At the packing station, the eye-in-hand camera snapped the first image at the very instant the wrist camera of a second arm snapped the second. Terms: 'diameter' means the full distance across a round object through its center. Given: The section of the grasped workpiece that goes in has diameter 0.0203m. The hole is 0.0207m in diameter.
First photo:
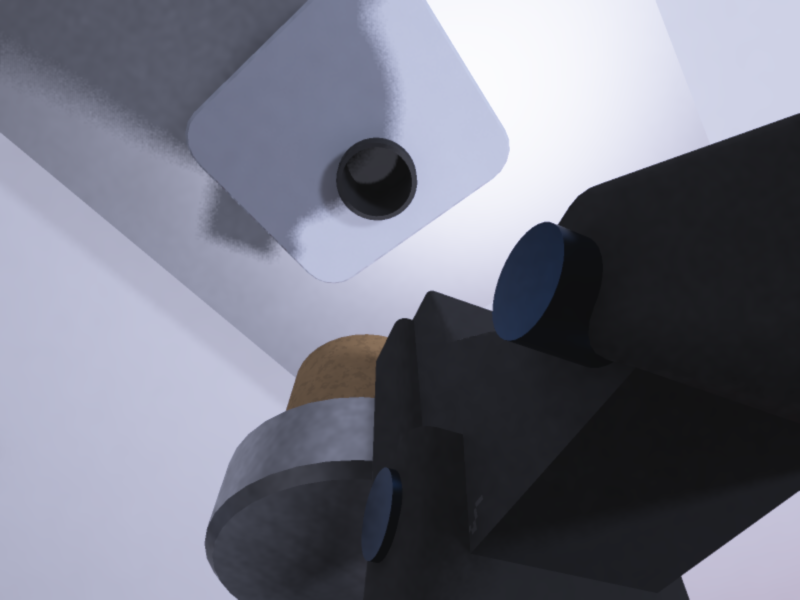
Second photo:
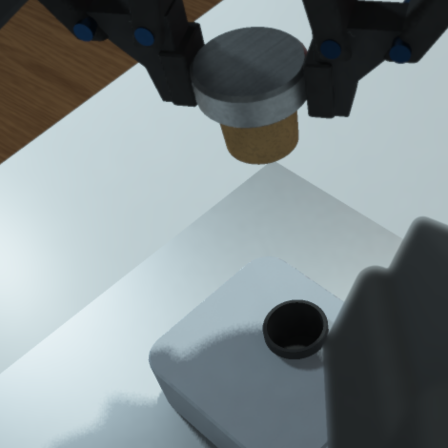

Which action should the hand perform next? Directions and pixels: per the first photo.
It's lined up and straight, so guide it straight in.
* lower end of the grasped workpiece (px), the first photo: [366, 390]
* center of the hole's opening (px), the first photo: [376, 183]
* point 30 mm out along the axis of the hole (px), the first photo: [374, 224]
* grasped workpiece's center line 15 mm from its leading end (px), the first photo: [362, 487]
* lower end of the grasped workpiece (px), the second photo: [262, 138]
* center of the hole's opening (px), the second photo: [295, 325]
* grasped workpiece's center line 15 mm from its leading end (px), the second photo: [253, 90]
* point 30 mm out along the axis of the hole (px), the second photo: [286, 273]
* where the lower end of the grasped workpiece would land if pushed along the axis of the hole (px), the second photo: [294, 325]
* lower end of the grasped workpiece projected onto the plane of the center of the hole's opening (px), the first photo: [376, 182]

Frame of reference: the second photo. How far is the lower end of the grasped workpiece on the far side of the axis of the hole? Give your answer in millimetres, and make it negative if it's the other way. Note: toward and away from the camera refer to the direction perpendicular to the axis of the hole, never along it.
0.0
